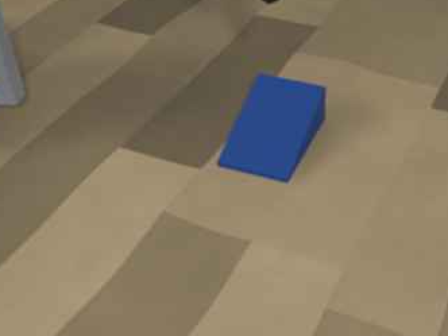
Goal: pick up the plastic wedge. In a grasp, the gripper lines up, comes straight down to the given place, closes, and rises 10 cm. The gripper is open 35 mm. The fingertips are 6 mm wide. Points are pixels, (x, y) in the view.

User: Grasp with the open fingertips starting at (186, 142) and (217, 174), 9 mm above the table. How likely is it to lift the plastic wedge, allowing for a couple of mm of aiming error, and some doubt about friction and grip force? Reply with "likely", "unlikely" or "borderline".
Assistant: unlikely
